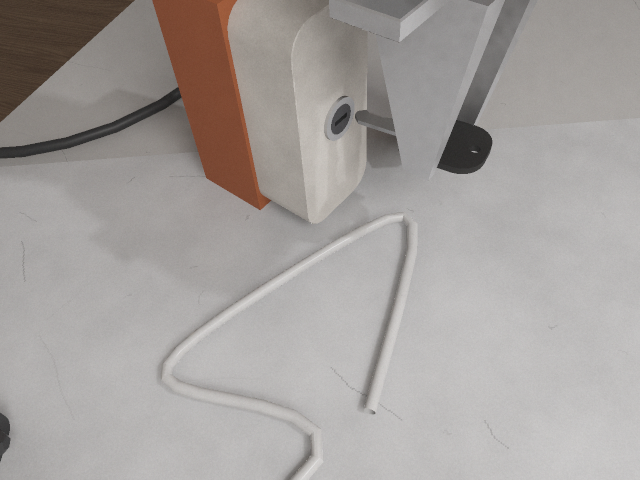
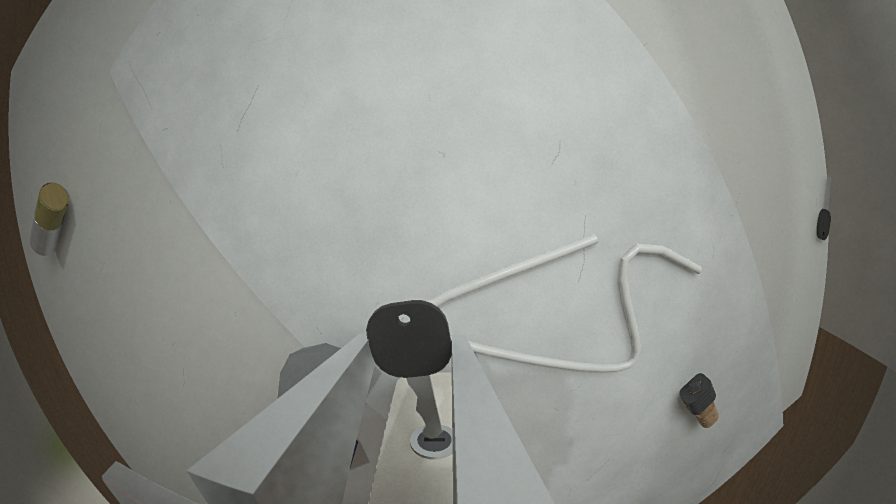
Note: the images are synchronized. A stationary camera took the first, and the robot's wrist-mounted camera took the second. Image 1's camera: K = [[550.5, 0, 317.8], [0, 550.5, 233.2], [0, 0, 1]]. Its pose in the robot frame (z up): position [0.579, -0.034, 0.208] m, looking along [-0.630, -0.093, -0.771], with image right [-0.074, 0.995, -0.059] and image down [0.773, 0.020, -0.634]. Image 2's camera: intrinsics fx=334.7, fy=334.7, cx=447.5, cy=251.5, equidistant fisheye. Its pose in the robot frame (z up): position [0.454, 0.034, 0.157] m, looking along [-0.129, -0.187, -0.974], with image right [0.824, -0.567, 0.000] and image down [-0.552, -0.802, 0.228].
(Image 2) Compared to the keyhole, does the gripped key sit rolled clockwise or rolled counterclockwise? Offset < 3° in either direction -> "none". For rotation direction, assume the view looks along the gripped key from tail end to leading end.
none

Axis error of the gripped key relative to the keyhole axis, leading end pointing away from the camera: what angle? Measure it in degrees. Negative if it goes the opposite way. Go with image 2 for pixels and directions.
-1

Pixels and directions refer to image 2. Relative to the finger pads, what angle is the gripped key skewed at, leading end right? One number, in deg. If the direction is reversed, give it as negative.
9

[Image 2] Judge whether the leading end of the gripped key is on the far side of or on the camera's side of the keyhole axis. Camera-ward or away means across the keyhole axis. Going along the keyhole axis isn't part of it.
Camera's side

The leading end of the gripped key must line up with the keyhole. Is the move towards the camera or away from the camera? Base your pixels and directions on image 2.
Away
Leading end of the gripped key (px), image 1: x=356, y=114
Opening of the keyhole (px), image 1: x=341, y=119
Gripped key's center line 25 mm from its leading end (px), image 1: x=412, y=132
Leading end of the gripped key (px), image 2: x=433, y=436
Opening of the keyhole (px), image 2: x=434, y=439
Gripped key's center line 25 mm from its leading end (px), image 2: x=420, y=385
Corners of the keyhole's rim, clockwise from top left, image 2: x=424, y=437, x=444, y=438, x=444, y=441, x=423, y=441
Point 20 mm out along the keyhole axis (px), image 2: x=433, y=403
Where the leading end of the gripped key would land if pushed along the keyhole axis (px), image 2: x=433, y=450
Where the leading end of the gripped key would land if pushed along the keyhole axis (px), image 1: x=340, y=107

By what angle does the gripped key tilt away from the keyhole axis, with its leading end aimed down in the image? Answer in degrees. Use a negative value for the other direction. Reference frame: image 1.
6
